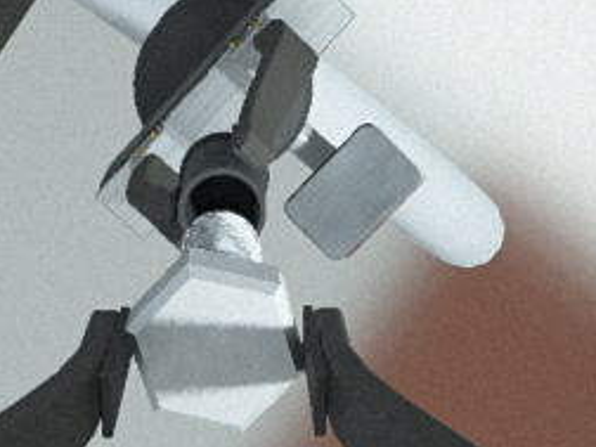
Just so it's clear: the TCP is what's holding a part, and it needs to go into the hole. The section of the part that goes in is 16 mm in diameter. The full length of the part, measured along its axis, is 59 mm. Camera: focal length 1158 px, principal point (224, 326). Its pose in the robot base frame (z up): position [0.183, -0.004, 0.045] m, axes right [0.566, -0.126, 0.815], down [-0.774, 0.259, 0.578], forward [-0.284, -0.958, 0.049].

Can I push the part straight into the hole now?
Yes. It's lined up and straight, so slide it straight in.
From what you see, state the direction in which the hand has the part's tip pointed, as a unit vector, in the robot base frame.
[0.00, -0.99, -0.14]
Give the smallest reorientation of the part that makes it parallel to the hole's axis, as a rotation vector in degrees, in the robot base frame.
[0, 0, 0]
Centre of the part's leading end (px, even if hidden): (220, 248)
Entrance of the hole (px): (222, 211)
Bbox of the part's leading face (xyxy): [184, 213, 256, 282]
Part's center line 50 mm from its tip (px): (216, 334)
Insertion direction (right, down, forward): [0.01, -0.34, 0.94]
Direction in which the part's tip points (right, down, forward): [0.01, -0.34, 0.94]
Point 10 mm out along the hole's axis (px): (221, 223)
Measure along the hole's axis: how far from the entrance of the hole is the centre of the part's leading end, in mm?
Can't tell exactly from nearly end-on: probably 19 to 46 mm. A look from the side would help.
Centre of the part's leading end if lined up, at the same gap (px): (220, 247)
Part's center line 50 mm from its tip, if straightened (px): (216, 334)
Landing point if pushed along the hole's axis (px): (222, 212)
